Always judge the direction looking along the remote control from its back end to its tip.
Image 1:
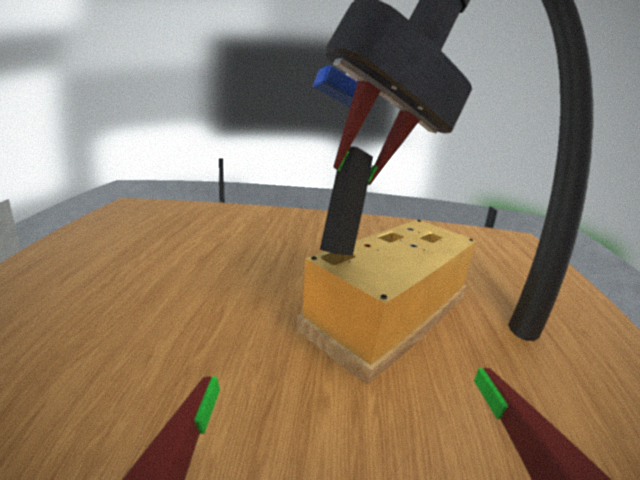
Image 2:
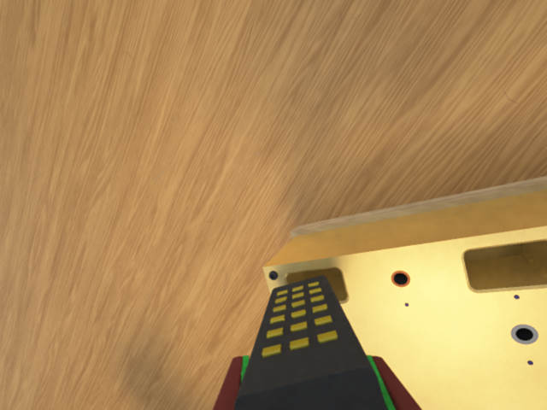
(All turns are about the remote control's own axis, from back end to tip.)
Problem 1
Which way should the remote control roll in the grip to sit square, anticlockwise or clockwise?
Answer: clockwise
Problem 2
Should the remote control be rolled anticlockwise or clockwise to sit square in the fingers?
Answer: clockwise
